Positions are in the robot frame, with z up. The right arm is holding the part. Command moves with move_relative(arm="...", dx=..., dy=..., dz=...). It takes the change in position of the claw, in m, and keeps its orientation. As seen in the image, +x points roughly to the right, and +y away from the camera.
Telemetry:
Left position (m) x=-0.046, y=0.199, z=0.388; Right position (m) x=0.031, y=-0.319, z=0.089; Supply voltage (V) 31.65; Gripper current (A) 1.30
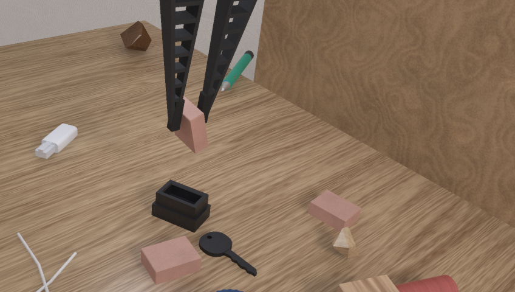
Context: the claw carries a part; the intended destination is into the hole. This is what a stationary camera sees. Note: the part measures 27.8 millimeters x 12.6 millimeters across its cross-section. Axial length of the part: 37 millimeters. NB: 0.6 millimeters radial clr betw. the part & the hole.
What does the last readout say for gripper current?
1.30 A
